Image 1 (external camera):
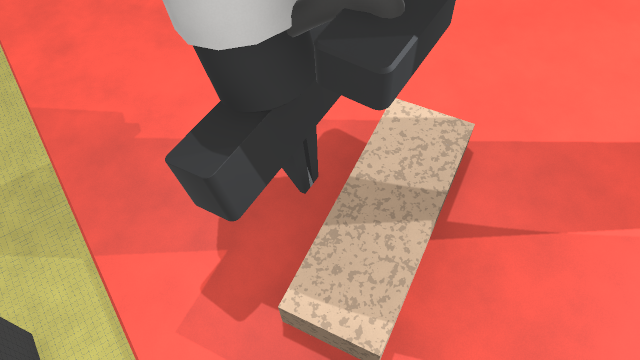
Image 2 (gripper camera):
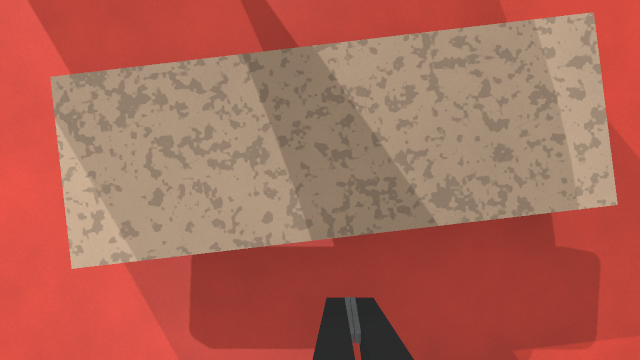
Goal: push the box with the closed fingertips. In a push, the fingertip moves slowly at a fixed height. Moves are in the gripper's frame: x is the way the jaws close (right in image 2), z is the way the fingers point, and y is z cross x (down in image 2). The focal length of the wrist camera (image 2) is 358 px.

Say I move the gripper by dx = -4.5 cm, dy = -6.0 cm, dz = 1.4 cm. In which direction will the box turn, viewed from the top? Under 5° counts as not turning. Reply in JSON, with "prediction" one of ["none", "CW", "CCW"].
{"prediction": "CW"}
